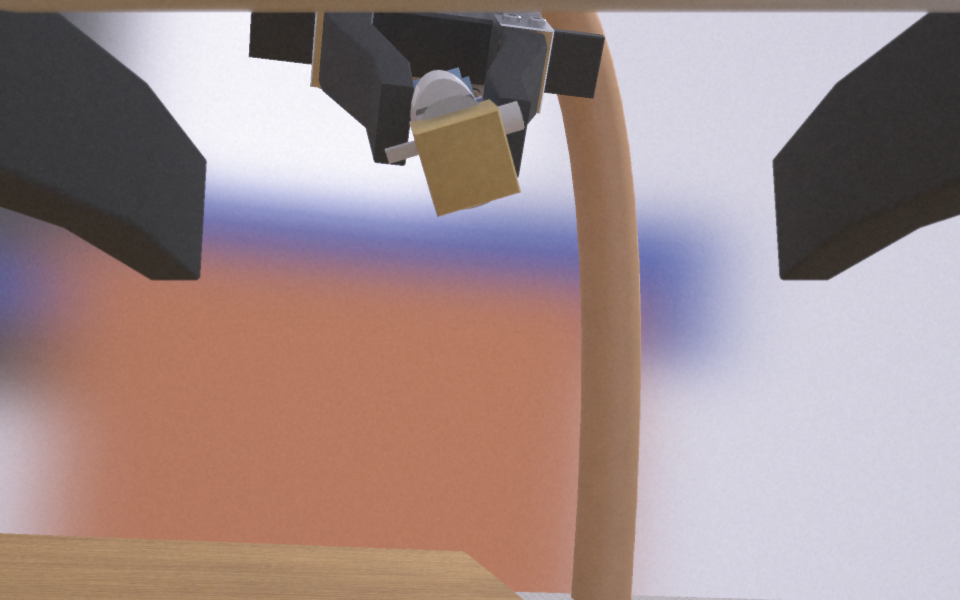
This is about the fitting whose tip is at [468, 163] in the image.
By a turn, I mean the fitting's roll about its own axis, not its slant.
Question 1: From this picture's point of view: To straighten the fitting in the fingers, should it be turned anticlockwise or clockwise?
clockwise

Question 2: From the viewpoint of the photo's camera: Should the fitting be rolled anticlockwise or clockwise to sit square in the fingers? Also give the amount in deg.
22.8° clockwise
